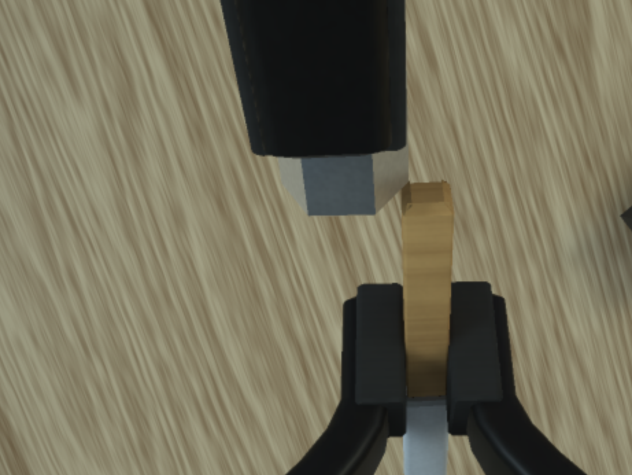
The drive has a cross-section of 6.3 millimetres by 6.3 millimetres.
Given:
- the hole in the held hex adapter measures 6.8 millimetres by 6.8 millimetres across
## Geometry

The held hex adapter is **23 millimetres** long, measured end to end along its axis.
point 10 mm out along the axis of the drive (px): (427, 123)
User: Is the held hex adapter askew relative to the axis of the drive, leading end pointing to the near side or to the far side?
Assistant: near side
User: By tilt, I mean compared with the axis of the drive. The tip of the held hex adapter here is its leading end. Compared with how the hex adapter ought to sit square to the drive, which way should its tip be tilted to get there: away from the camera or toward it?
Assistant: Away from the camera
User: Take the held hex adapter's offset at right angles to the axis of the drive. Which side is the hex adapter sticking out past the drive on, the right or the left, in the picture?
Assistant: left
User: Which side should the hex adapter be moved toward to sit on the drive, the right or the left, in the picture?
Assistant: right
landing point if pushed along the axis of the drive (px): (346, 195)
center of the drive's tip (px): (427, 192)
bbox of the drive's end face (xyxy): [405, 178, 449, 206]
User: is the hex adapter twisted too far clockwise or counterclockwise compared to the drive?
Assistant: clockwise
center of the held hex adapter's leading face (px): (345, 184)
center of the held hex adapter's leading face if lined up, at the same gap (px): (427, 181)
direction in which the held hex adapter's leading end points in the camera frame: [0.02, 0.76, 0.65]
